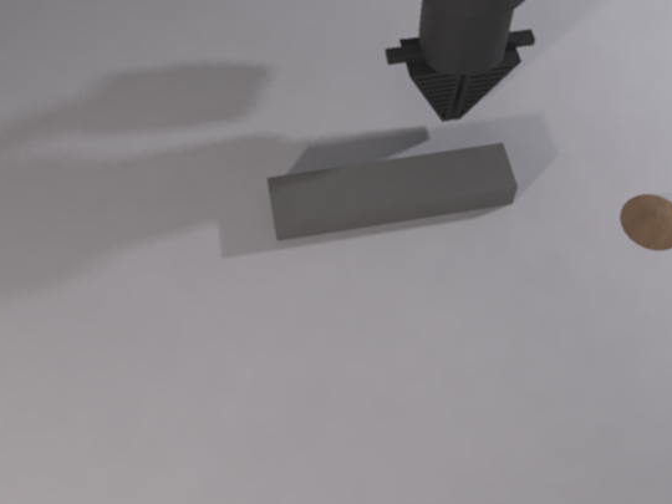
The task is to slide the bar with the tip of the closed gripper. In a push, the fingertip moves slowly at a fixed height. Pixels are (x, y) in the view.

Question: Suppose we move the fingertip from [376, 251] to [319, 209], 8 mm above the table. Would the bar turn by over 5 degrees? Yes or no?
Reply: Yes
